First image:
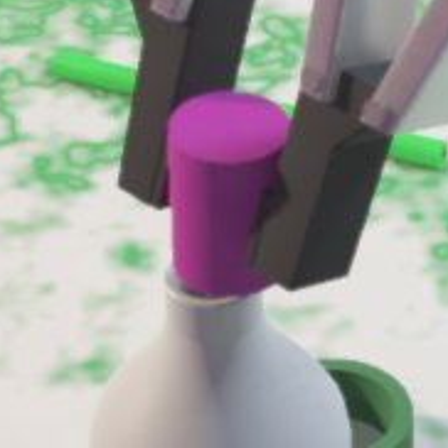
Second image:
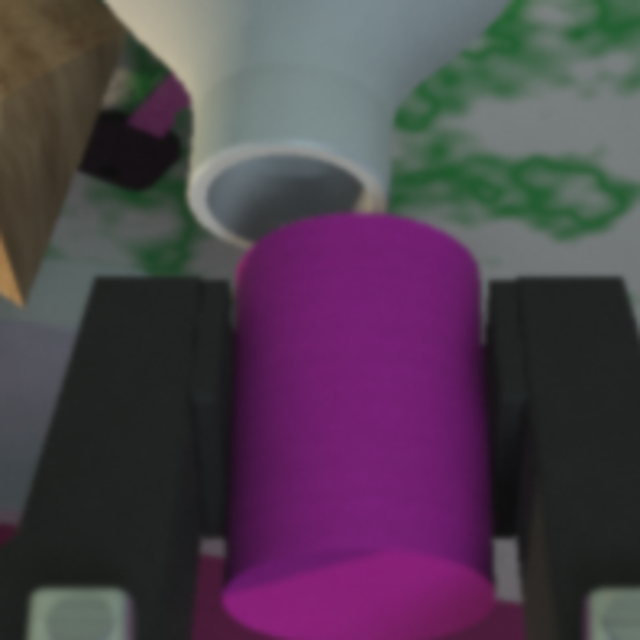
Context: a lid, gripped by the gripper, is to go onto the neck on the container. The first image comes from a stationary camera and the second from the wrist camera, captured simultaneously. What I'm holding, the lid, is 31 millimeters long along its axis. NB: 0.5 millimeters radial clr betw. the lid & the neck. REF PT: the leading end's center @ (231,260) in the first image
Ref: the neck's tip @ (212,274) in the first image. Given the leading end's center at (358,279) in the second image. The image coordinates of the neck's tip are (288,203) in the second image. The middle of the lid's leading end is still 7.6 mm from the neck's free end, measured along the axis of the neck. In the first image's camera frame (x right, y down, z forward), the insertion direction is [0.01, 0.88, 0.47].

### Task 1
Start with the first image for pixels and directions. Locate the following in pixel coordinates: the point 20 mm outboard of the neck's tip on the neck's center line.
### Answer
(209,190)
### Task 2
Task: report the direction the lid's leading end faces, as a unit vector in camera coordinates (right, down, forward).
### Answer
[-0.01, 0.87, 0.49]
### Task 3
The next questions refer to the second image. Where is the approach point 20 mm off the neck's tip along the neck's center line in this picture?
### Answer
(279,391)
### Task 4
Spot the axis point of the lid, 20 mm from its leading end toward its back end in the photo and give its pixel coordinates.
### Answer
(358,477)
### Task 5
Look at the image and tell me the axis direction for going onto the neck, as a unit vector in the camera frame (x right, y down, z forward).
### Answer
[0.02, -0.87, 0.50]
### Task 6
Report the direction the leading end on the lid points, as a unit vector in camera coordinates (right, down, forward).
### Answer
[0.00, -0.87, 0.50]
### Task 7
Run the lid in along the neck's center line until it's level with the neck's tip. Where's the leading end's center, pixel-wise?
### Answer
(359,211)
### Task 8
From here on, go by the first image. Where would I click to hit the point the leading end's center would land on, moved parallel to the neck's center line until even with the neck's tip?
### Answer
(233,291)
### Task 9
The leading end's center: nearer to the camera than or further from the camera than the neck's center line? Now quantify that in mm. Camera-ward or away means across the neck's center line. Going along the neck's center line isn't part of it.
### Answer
nearer, 5.7 mm
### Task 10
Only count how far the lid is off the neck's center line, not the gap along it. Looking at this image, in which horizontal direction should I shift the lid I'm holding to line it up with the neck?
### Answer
To the left.
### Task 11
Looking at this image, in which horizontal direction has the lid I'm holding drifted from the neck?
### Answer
To the right.
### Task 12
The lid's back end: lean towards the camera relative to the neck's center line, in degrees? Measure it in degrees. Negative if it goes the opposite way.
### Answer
1
